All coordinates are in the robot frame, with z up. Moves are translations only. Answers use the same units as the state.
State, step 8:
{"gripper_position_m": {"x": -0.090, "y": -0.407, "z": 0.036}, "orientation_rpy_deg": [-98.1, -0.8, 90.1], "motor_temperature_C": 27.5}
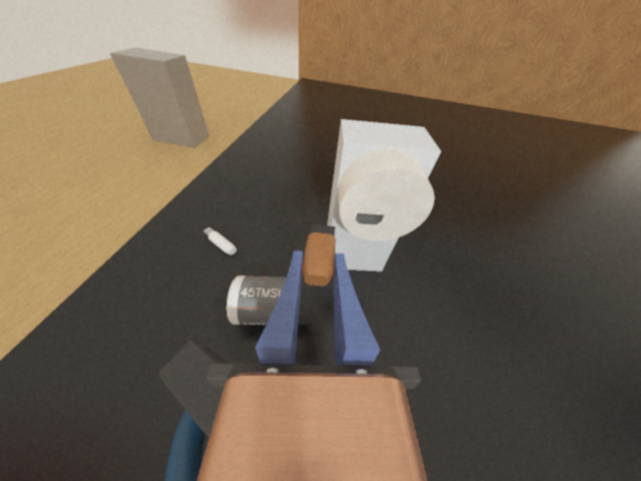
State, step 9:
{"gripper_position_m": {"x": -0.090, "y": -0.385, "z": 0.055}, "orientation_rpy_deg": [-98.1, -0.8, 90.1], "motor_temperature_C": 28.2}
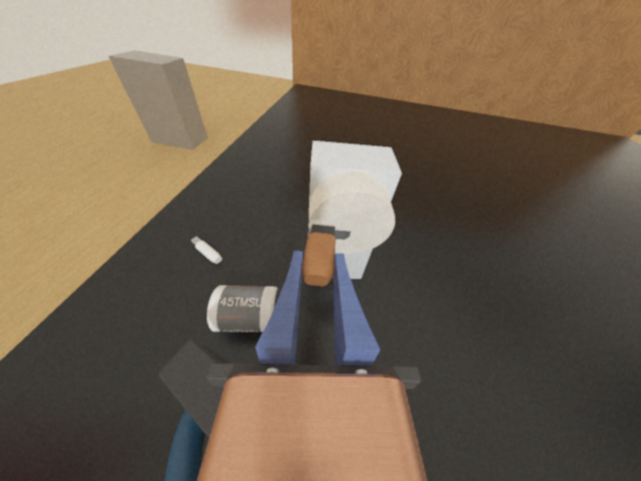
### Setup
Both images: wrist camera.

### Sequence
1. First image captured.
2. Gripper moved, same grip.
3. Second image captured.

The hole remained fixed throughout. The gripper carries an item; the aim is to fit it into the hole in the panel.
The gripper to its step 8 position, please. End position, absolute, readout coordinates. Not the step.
{"x": -0.090, "y": -0.407, "z": 0.036}
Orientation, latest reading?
[-98.1, -0.8, 90.1]
